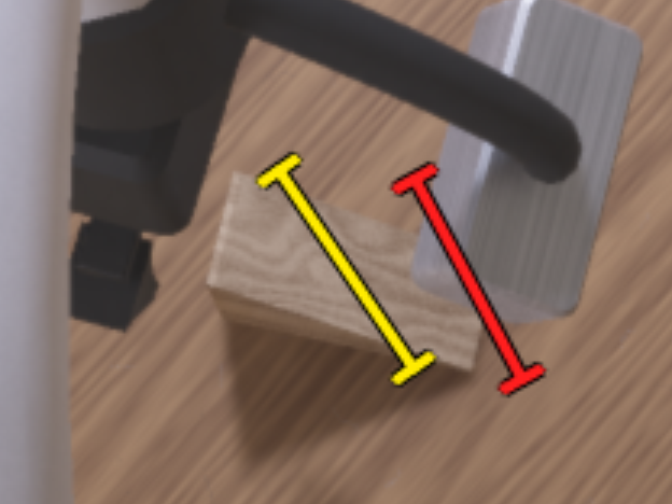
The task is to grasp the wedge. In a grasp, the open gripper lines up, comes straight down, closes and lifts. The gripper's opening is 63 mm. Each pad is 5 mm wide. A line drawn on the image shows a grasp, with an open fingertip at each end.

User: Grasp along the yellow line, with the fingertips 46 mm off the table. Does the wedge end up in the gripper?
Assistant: No.
